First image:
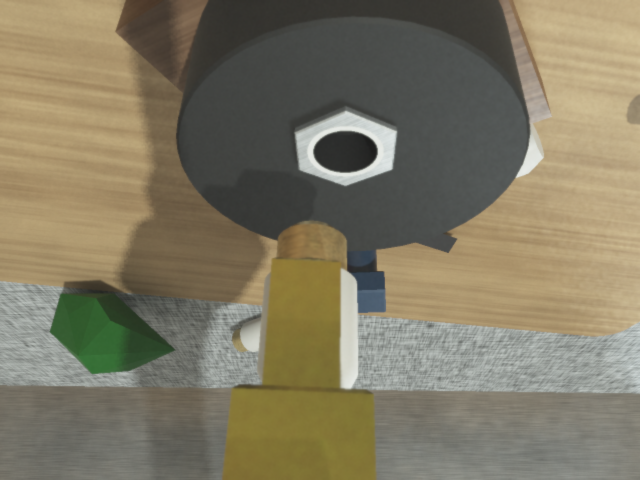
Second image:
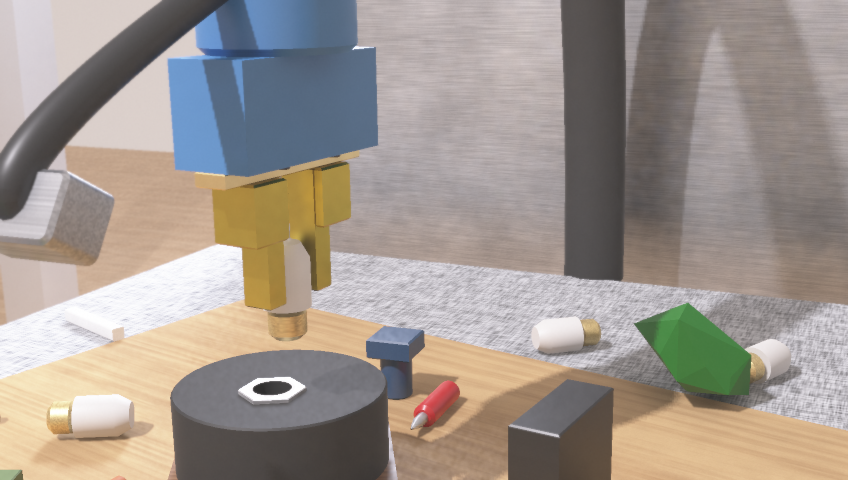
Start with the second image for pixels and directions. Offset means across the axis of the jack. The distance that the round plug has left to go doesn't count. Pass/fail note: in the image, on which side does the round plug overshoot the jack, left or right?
Right

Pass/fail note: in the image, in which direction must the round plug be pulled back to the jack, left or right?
Left

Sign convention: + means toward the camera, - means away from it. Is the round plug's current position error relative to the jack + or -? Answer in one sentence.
The error is +.

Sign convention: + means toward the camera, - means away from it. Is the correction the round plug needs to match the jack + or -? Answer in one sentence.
The correction is -.
